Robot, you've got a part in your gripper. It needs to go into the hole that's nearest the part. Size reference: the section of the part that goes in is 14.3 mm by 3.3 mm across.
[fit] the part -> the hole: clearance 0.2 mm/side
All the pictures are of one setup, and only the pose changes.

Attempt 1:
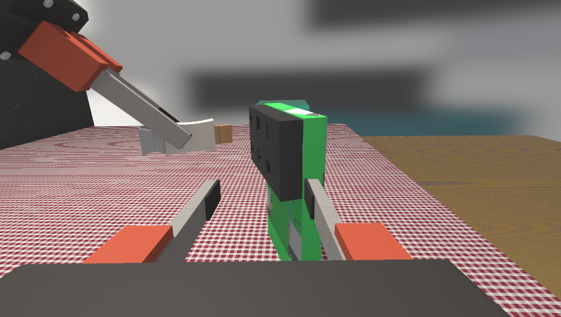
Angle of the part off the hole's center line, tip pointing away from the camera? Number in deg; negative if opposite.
0
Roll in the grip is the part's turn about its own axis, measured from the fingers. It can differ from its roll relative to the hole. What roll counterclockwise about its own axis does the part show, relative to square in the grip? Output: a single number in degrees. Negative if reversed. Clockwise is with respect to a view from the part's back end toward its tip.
0
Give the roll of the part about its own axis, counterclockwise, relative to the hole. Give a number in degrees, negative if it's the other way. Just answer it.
0
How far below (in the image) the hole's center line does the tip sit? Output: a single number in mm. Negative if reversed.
0
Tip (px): (231, 133)
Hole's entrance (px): (267, 130)
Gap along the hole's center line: 30 mm

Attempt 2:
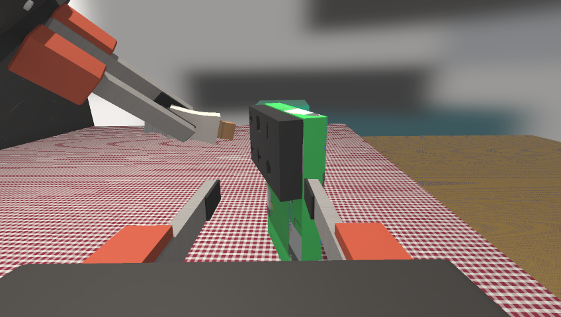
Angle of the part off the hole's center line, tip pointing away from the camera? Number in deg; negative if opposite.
3
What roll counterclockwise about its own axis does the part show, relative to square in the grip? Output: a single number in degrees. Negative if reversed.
18
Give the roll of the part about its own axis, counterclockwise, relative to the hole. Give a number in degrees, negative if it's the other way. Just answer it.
-8
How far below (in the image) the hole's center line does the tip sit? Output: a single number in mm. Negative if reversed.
-1
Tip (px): (234, 131)
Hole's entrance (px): (267, 130)
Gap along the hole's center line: 27 mm

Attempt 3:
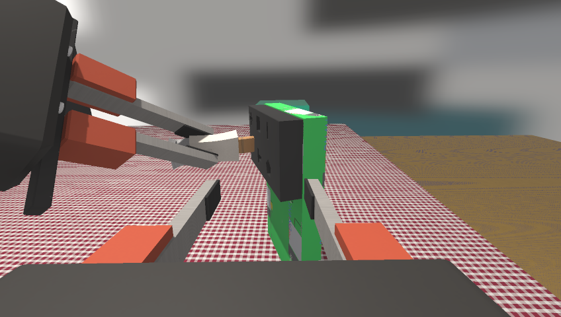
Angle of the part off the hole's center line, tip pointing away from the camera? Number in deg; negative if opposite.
-2
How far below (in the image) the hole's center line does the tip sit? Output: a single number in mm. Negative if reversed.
10
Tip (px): (253, 143)
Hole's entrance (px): (267, 130)
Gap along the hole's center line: 12 mm

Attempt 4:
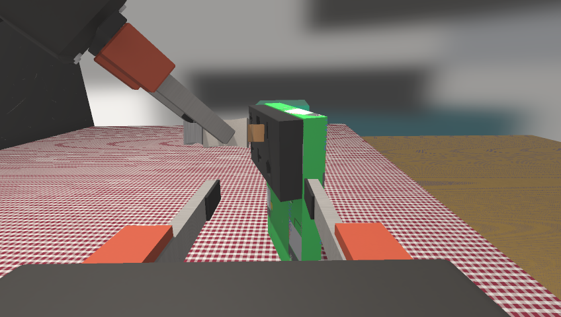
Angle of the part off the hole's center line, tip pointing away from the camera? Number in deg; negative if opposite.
-21
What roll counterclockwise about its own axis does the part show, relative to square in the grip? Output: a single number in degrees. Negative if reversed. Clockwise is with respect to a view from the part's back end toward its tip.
17
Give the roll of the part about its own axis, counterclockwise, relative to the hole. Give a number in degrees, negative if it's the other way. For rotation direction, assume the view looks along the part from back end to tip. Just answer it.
17
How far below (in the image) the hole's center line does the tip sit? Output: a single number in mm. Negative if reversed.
2
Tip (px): (264, 133)
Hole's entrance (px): (267, 130)
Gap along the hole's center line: 3 mm

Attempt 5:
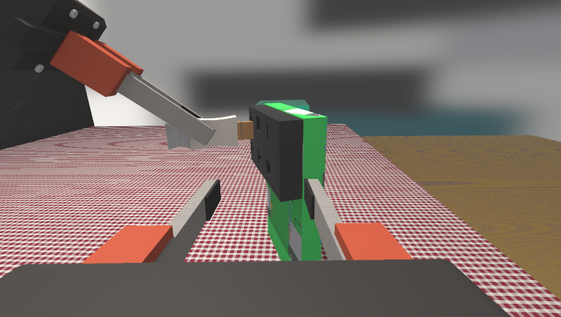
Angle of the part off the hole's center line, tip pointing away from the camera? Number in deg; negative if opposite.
-1
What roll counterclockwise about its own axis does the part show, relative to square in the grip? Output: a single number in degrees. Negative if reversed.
0
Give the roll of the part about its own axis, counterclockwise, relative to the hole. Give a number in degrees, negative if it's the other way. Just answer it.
0
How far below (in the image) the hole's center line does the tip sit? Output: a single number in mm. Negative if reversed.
-1
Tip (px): (253, 129)
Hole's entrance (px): (267, 130)
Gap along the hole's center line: 12 mm

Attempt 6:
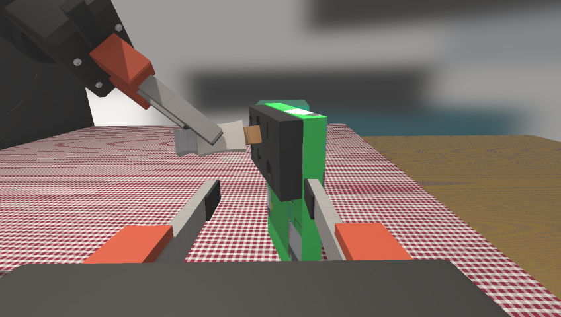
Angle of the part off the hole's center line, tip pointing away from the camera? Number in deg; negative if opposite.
-4
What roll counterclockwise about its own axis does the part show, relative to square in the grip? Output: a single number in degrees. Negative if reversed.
0
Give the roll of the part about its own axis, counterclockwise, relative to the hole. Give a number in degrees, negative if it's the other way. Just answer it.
27
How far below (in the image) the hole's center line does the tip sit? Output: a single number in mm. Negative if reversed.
3
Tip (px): (260, 134)
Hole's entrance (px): (267, 130)
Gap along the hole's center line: 7 mm
